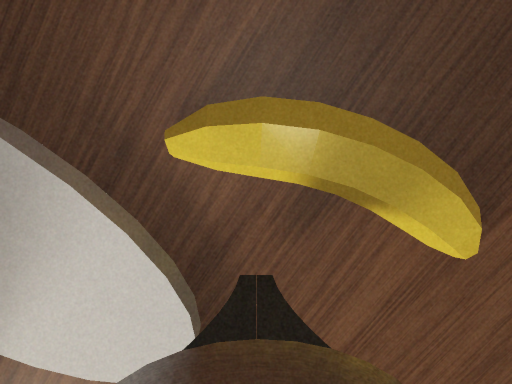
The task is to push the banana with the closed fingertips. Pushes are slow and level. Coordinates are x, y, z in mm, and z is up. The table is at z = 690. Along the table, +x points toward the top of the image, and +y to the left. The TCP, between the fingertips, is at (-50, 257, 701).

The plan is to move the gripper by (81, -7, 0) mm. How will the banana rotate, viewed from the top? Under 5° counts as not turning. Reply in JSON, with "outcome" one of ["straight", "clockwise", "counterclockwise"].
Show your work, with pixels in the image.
The push goes from (256, 285) to (278, 65).
In the image, it goes mostly up.
The center of mass is at (347, 168).
The push's line passes left of the center of mass.
Pushing up, left of the center of mass, turns it clockwise.
Answer: {"outcome": "clockwise"}

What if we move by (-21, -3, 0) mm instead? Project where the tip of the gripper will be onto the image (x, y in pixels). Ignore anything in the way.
(264, 329)
